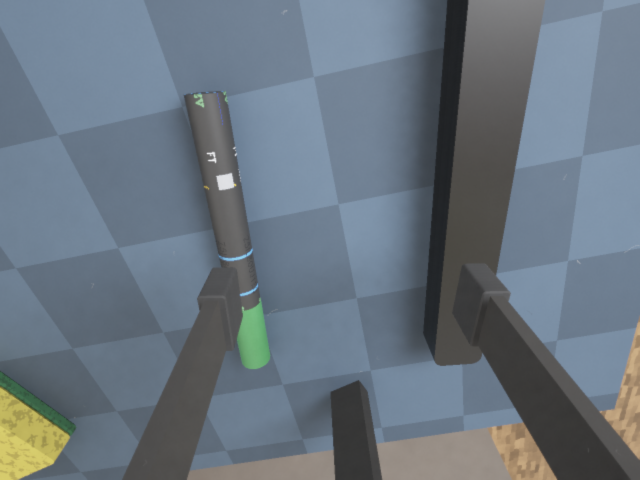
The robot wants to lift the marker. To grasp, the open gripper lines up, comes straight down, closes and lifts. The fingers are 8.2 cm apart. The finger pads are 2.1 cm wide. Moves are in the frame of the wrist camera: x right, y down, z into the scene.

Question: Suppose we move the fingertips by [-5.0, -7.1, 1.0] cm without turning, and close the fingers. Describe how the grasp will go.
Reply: It's held firmly, and lifts cleanly.
